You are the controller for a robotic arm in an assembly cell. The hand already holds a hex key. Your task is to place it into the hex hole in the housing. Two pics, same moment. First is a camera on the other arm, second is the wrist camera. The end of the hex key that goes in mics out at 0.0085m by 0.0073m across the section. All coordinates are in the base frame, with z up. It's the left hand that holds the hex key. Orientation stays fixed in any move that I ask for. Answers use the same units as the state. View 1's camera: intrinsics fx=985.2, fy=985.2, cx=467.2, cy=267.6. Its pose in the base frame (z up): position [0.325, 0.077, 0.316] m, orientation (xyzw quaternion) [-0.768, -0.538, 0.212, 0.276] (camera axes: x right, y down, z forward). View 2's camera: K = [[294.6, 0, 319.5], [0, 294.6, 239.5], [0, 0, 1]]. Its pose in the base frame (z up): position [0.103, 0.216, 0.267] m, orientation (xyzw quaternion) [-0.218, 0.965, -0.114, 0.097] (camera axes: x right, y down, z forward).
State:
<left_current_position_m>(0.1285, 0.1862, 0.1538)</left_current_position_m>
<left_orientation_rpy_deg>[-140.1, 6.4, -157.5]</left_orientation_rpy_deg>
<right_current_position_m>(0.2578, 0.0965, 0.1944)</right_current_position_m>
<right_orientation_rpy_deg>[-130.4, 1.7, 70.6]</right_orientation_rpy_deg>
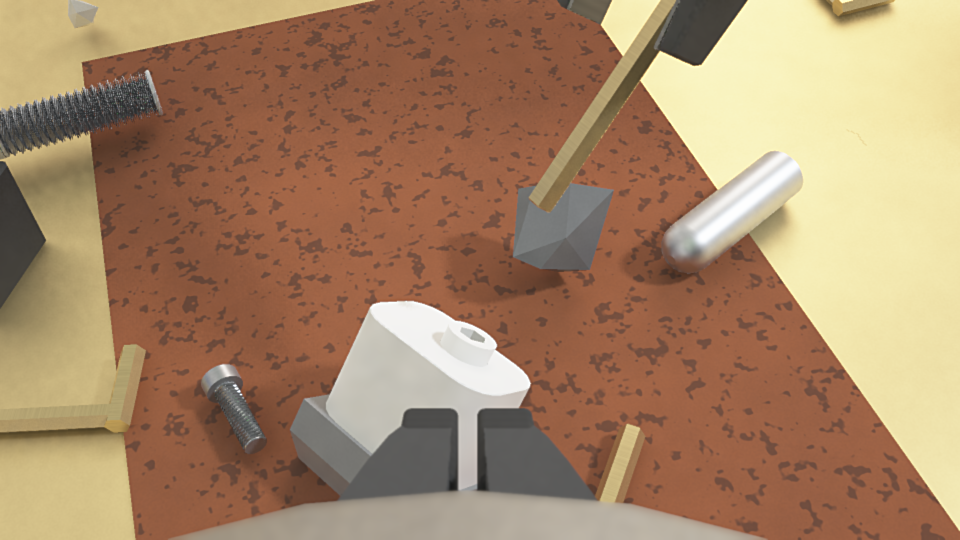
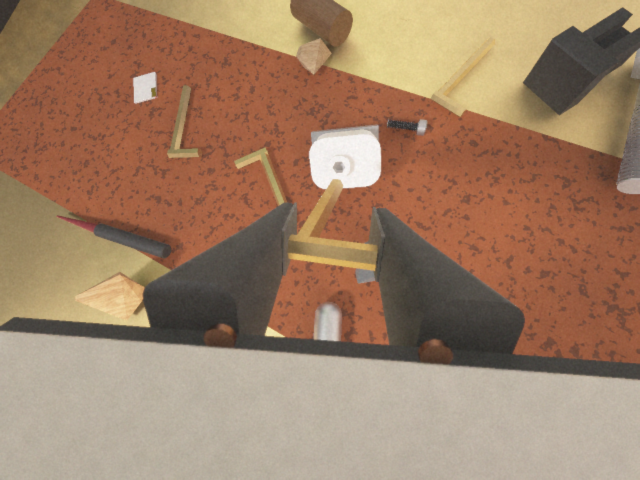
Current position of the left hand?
(0.1285, 0.1862, 0.1538)
